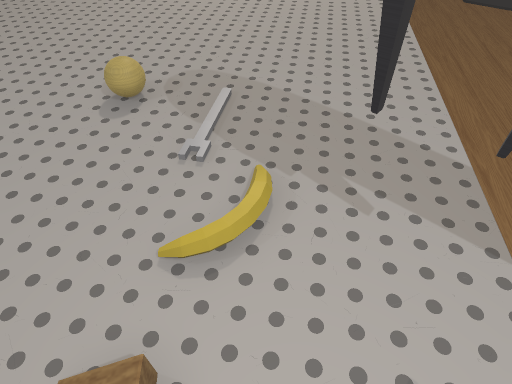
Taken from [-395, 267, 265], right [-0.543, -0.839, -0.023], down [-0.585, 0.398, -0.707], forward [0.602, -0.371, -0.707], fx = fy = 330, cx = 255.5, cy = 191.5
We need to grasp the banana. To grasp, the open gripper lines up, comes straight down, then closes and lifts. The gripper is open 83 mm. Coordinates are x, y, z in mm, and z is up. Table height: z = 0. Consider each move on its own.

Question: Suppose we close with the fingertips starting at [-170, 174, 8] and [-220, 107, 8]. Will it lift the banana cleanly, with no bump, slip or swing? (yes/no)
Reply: yes

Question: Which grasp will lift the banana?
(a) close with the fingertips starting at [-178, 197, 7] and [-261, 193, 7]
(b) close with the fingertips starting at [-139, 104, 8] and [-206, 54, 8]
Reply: (a)

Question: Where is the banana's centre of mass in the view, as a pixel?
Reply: [235, 213]
